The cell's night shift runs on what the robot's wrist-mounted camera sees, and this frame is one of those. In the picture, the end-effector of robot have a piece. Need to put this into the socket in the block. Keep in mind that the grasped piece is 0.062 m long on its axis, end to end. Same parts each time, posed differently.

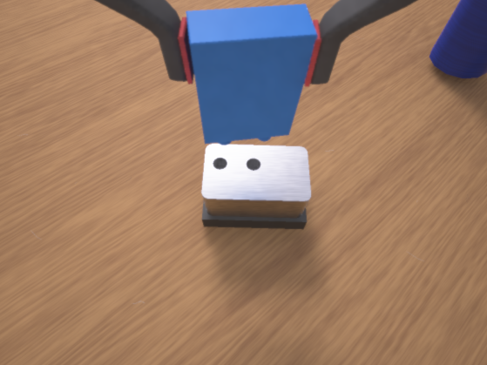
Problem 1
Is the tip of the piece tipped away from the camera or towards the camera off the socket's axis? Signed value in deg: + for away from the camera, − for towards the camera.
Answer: +2
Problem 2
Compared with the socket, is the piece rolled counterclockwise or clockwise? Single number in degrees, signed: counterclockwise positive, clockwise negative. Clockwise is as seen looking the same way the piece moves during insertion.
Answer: +10
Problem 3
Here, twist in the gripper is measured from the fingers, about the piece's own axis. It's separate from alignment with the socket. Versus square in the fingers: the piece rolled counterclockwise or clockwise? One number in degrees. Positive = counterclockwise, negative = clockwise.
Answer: +10
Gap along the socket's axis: 30.8 mm

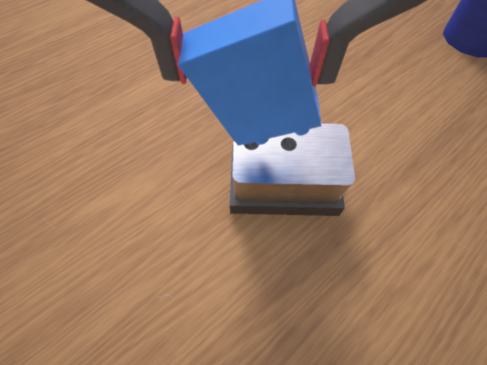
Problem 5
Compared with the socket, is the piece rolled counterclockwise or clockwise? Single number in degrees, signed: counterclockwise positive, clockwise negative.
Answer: +1
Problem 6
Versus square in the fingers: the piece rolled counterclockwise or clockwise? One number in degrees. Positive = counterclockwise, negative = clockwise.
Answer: +1
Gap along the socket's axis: 13.2 mm

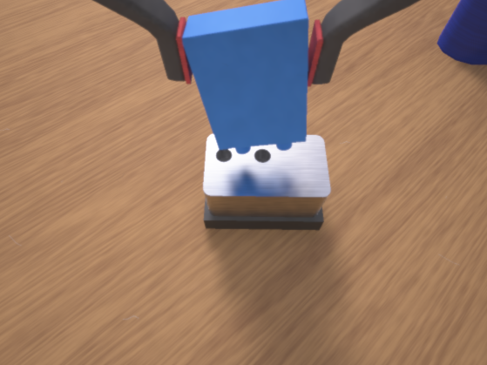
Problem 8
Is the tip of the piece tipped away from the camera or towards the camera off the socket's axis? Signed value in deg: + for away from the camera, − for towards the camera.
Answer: -8
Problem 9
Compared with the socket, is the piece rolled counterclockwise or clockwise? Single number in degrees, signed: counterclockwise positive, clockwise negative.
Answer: -1
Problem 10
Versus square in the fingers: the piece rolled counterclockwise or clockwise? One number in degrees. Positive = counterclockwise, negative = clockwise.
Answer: -1
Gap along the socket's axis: 9.3 mm

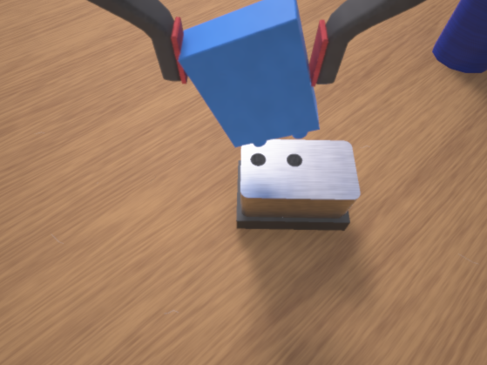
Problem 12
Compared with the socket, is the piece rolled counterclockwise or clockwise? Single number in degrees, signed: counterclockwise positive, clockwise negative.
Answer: 0
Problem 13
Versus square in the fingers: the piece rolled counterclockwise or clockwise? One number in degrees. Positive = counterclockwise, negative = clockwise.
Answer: 0
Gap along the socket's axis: 19.9 mm

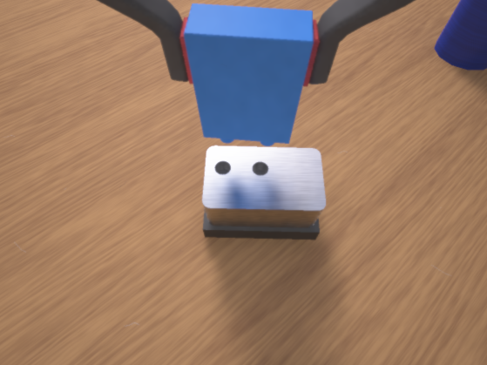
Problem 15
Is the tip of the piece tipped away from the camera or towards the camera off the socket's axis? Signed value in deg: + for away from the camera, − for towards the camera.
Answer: 0
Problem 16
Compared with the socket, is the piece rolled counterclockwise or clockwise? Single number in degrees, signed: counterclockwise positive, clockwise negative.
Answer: -4
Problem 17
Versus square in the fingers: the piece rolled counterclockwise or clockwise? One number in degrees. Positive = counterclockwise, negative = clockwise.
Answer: -4
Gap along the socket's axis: 14.9 mm

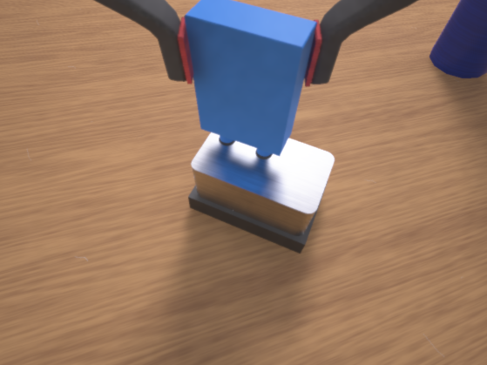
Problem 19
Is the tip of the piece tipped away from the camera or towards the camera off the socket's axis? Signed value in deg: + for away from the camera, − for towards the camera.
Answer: 0
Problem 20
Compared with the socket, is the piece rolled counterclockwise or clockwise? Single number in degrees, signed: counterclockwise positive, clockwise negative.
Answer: 0
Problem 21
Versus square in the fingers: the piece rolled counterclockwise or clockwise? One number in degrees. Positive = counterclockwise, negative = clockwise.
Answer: -22
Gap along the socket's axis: 1.3 mm

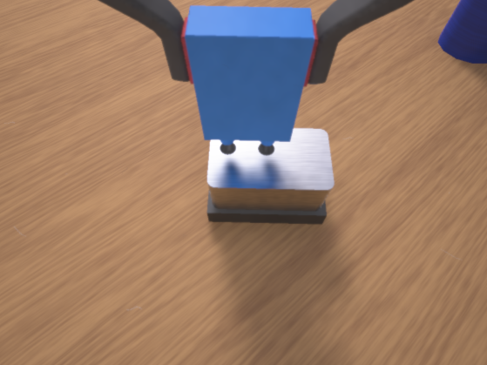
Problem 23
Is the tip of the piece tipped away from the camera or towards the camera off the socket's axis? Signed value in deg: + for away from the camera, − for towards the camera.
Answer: 0
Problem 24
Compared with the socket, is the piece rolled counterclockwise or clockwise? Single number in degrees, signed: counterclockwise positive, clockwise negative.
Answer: 0
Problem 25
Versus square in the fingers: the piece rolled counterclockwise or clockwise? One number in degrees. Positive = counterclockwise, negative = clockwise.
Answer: 0
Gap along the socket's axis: 7.2 mm

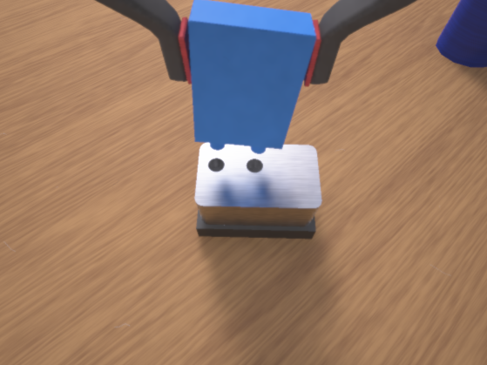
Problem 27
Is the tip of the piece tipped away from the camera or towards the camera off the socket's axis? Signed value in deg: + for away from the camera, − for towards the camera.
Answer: -8
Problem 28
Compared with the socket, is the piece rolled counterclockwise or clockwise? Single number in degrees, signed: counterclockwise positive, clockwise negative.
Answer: 0
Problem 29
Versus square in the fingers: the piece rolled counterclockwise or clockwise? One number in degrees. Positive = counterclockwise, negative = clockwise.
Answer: 0
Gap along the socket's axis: 11.7 mm
